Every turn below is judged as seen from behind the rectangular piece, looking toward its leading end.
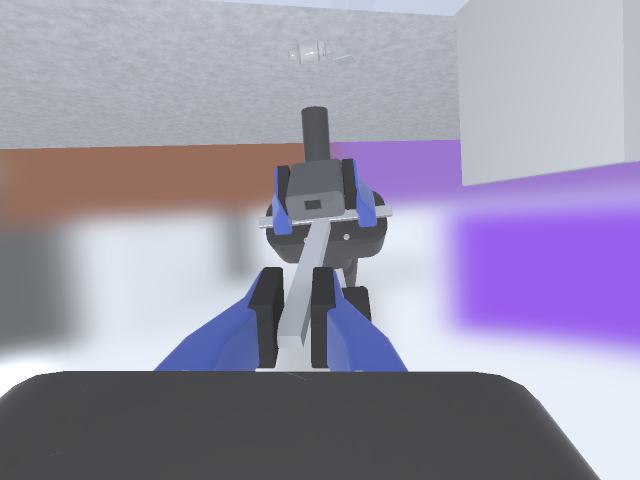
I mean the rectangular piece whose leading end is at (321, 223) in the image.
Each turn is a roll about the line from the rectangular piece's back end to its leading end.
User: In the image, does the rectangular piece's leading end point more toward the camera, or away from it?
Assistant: away

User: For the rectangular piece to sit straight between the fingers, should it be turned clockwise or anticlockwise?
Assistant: clockwise
